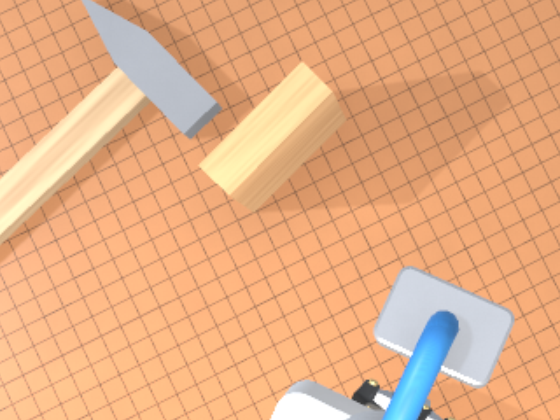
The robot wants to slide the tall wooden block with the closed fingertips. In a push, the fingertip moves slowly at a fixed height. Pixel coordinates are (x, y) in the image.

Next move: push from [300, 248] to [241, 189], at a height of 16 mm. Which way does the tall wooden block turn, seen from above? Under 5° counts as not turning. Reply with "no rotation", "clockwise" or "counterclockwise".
clockwise
